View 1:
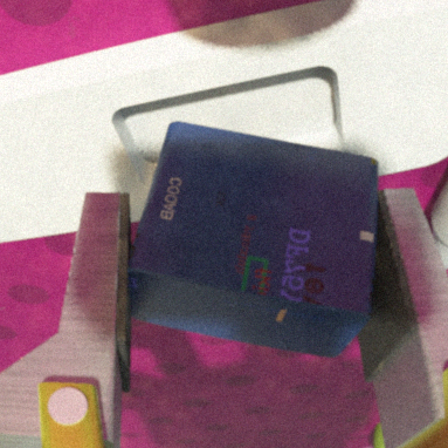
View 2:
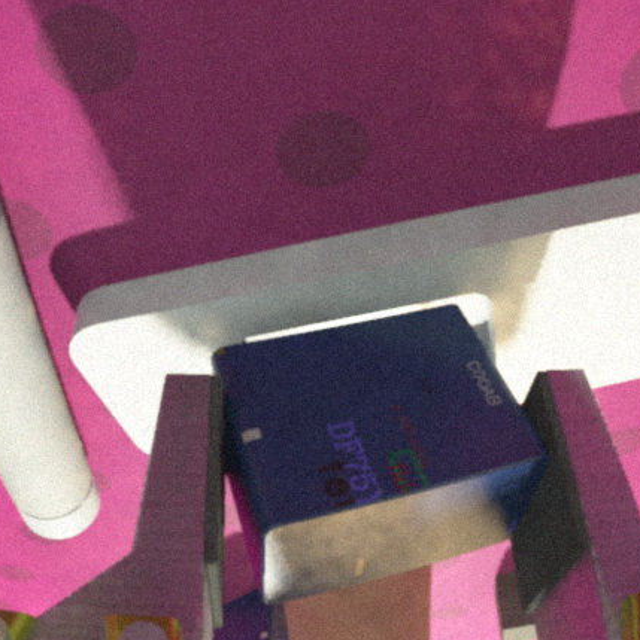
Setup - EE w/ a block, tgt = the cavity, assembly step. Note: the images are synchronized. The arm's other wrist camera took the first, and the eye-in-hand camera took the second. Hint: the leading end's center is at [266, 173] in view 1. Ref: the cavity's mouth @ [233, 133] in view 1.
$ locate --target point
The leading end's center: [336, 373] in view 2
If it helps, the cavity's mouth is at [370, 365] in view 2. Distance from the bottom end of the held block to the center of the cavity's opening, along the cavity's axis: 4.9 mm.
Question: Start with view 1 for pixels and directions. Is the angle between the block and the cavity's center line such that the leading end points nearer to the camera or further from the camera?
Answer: Nearer
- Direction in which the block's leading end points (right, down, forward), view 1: [0.25, -0.76, 0.60]
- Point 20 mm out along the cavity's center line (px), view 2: [384, 485]
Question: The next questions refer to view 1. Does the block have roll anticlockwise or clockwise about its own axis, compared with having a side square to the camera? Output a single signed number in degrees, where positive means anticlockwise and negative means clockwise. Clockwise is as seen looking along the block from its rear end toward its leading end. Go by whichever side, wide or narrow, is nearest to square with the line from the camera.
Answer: -3
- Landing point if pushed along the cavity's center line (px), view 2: [333, 346]
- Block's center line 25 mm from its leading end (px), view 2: [400, 525]
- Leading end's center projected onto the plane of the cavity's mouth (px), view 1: [263, 151]
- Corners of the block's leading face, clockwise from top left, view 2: [208, 346], [461, 299], [438, 395], [215, 442]
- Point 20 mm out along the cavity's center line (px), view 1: [244, 234]
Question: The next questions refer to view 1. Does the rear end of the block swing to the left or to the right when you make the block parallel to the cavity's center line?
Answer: Right
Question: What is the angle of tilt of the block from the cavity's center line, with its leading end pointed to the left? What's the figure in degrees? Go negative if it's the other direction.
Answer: -15
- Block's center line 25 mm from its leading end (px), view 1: [242, 309]
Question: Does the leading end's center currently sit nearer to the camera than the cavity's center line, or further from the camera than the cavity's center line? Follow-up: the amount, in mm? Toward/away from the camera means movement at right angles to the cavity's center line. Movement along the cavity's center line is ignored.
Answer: Further, 5.7 mm
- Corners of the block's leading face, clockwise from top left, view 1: [168, 117], [381, 157], [350, 220], [167, 185]
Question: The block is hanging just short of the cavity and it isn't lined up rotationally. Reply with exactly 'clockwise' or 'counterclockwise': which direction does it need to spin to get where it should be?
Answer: counterclockwise
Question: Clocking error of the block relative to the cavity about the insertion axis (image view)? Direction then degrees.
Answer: CW 17 deg
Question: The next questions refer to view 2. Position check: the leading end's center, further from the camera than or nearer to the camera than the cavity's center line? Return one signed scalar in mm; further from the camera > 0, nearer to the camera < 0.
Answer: -5.4
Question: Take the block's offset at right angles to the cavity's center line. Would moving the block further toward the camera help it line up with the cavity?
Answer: No
